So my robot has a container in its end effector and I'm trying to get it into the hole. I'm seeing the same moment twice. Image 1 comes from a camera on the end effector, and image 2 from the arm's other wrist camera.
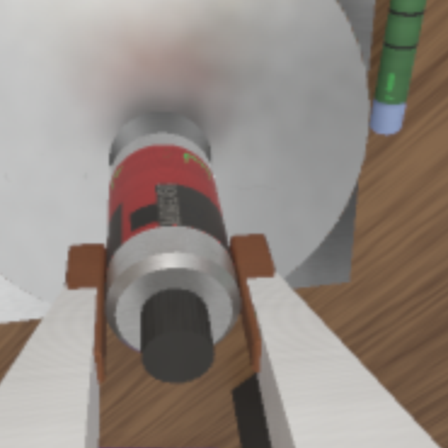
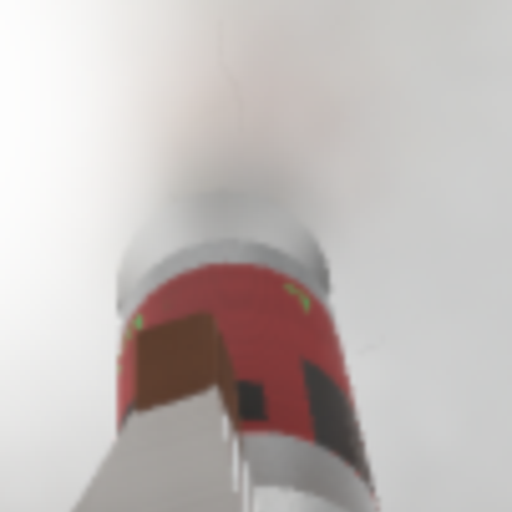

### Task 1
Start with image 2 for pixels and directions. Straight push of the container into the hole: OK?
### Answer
Yes. It's lined up and straight, so guide it straight in.
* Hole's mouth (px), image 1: (160, 161)
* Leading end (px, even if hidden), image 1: (161, 178)
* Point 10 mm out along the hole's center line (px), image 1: (162, 178)
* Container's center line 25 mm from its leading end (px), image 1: (166, 230)
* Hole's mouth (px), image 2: (223, 294)
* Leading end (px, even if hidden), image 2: (227, 333)
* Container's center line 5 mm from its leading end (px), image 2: (229, 353)
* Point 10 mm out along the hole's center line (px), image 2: (227, 331)
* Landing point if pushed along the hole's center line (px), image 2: (224, 297)
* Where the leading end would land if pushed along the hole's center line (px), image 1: (159, 160)
